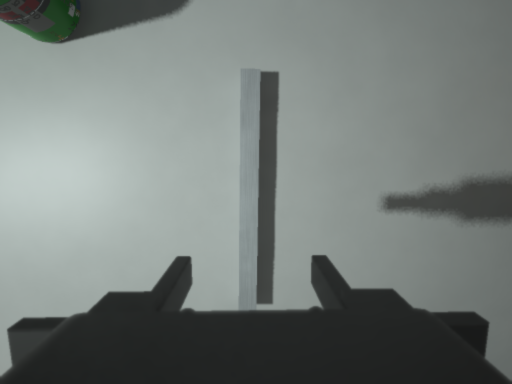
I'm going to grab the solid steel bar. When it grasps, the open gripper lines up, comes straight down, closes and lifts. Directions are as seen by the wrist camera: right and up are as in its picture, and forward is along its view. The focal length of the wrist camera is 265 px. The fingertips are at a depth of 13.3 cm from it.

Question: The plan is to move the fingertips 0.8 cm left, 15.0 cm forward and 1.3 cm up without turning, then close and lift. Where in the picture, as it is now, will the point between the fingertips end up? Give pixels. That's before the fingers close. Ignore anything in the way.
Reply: (246, 216)

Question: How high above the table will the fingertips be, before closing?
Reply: 0.7 cm

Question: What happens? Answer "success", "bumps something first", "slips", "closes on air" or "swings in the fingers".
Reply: success
